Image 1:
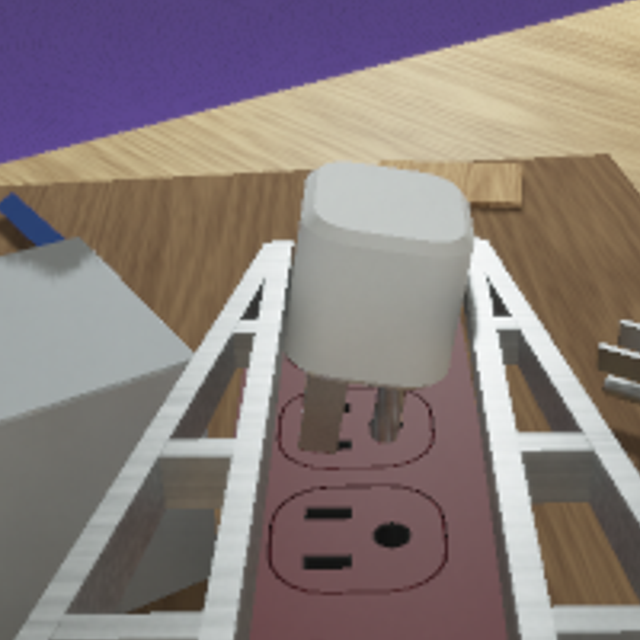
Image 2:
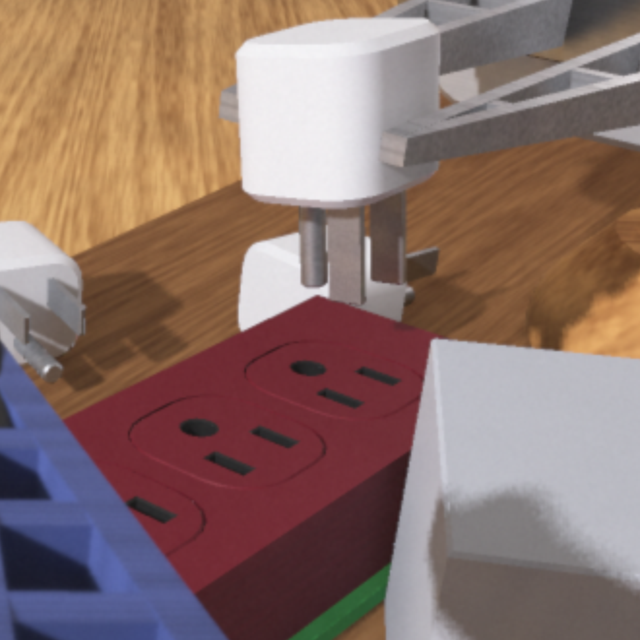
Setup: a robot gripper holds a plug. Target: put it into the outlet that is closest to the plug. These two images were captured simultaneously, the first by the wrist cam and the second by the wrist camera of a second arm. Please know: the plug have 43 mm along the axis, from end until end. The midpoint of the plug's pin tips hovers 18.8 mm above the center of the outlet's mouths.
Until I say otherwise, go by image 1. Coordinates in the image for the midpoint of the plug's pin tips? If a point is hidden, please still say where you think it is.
(348, 432)
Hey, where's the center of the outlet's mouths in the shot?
(357, 536)
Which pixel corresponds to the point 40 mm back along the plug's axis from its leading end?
(386, 217)
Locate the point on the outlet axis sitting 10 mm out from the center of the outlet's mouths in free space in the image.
(356, 488)
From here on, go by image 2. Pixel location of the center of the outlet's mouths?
(335, 378)
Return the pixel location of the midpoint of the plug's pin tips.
(342, 289)
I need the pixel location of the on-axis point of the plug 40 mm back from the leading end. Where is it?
(337, 50)
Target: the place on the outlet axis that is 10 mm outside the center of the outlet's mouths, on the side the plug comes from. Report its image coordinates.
(342, 327)
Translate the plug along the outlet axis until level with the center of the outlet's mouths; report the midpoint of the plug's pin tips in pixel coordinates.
(329, 386)
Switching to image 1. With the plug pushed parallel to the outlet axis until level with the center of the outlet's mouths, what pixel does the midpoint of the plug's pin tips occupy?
(351, 522)
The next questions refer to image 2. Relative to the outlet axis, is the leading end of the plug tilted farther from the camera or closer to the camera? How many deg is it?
Closer, 4.7 degrees
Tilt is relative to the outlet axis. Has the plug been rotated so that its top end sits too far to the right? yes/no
no
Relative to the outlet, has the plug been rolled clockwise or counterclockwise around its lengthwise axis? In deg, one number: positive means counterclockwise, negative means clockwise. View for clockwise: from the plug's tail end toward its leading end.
-1.3
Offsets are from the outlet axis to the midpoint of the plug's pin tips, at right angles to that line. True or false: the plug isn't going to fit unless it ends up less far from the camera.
False
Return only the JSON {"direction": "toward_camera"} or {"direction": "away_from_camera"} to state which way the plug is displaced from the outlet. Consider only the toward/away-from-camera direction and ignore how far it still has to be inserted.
{"direction": "toward_camera"}
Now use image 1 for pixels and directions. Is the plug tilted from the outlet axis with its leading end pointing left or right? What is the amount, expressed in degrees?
Left, 9.9 degrees
